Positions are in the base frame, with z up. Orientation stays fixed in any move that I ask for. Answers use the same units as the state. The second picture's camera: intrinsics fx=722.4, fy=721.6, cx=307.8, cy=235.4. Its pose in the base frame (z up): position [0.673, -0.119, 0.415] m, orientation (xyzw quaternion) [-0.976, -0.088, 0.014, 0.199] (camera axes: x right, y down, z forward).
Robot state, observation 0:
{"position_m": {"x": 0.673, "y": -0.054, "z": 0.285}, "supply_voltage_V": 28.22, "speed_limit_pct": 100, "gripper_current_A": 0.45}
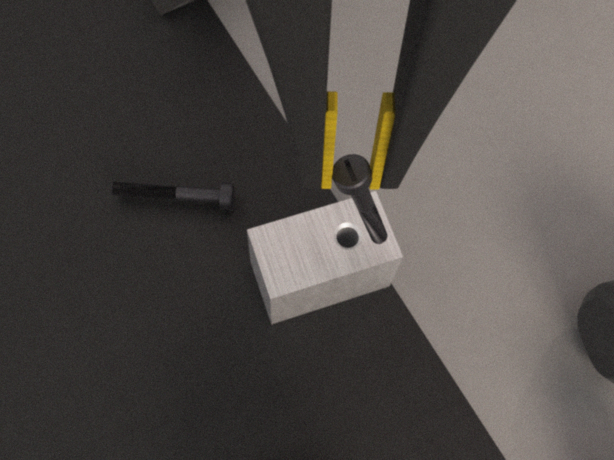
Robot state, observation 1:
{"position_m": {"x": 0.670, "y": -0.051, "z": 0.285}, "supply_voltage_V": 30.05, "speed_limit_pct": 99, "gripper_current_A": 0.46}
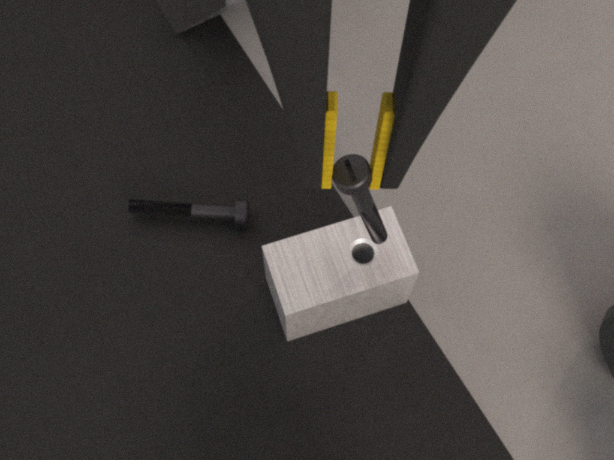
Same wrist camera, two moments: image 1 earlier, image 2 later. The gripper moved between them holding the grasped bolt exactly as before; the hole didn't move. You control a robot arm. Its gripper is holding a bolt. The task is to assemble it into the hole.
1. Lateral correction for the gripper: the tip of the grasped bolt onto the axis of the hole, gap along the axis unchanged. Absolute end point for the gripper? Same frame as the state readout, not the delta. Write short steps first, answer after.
Now at {"x": 0.670, "y": -0.051, "z": 0.285}
Move by {"x": -0.003, "y": -0.002, "z": 0.000}
x: 0.670 - 0.003 = 0.667
y: -0.051 - 0.002 = -0.053
z: 0.285 + 0.000 = 0.285
=> {"x": 0.667, "y": -0.053, "z": 0.285}
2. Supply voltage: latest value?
30.05 V
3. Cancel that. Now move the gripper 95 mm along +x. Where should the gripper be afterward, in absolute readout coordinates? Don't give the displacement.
{"x": 0.765, "y": -0.051, "z": 0.285}
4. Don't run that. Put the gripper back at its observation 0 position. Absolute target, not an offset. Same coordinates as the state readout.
{"x": 0.673, "y": -0.054, "z": 0.285}
